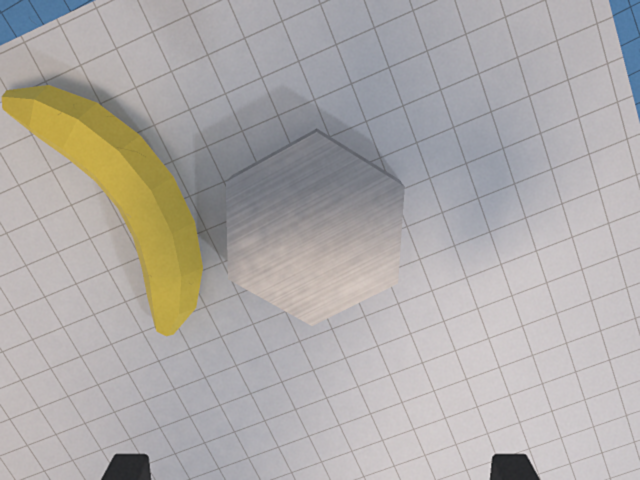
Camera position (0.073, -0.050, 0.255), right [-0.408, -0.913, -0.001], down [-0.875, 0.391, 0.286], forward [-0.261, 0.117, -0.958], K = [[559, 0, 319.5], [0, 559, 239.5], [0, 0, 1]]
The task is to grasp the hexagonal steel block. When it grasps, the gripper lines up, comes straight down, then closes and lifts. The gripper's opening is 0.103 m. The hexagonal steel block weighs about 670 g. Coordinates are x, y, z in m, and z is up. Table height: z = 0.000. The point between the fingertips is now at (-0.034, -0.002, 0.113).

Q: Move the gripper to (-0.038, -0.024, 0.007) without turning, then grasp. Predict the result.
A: A finger catches its edge, and pushes it aside.
